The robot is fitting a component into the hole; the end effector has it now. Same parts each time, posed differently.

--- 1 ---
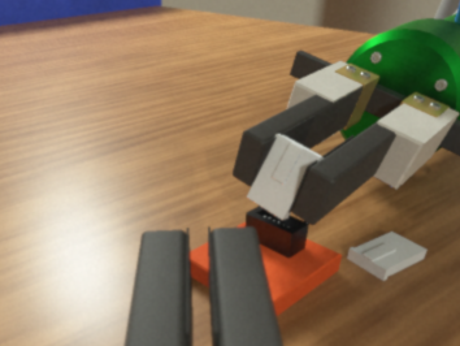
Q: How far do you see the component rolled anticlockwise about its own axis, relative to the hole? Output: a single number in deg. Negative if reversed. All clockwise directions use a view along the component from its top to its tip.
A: 9

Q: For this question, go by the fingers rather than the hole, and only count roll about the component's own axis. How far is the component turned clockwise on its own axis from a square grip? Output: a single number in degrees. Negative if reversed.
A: 0

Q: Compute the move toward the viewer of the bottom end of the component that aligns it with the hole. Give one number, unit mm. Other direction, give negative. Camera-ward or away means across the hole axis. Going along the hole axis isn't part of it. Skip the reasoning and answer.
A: -5.4

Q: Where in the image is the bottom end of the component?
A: (266, 208)

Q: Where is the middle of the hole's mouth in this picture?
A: (276, 218)

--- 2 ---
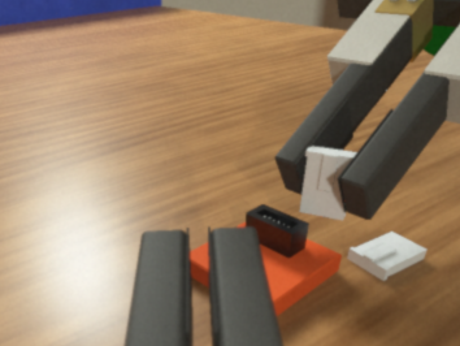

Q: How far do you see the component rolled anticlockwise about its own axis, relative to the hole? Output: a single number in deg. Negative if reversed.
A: 20

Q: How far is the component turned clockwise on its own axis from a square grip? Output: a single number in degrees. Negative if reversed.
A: -20

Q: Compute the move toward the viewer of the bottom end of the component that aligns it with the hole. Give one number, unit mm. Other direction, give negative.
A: 5.9

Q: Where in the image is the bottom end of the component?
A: (322, 213)

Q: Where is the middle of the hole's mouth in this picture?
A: (276, 218)

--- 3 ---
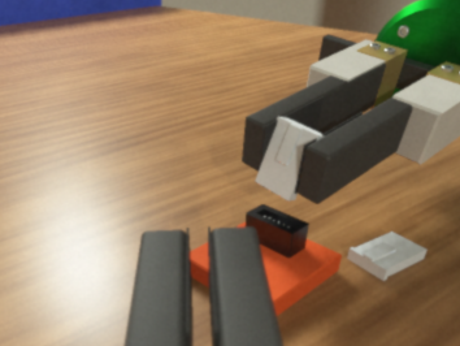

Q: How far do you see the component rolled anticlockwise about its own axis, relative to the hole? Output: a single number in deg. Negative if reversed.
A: 0

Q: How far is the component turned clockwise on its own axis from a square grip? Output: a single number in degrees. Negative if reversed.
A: 0

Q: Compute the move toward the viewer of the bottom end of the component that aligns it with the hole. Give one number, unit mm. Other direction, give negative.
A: 2.2

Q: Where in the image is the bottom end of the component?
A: (274, 191)

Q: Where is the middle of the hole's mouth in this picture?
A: (276, 218)
